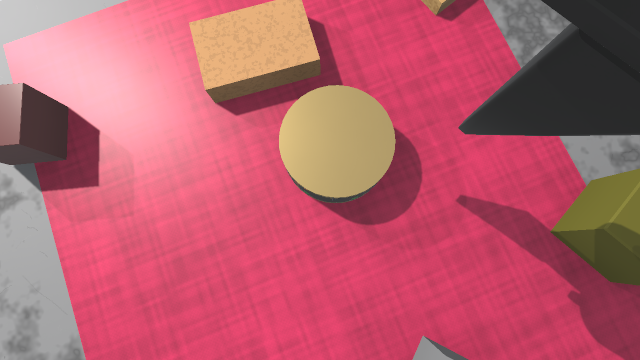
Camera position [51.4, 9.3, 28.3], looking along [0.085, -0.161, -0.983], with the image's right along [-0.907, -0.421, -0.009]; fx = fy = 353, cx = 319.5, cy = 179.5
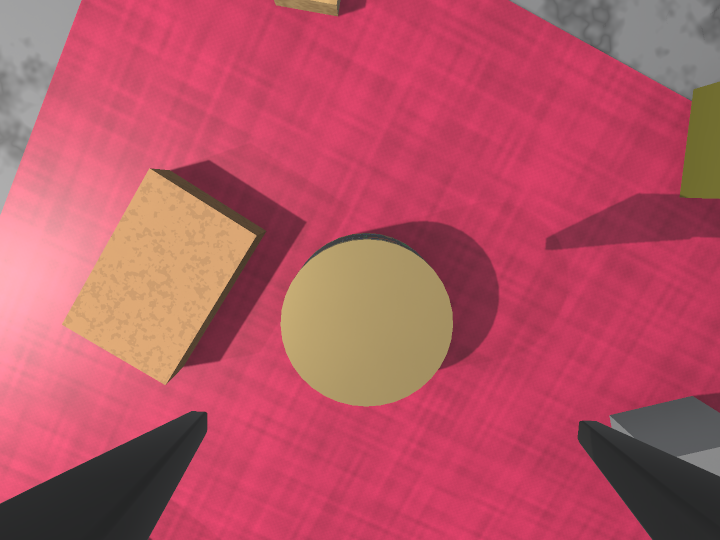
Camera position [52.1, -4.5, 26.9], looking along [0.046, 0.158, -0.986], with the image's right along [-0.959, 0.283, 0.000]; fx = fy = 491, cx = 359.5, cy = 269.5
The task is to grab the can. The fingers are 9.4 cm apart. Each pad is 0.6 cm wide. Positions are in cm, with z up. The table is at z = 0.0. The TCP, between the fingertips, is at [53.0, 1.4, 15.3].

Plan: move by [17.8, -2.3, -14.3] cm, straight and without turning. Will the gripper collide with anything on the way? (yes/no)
yes
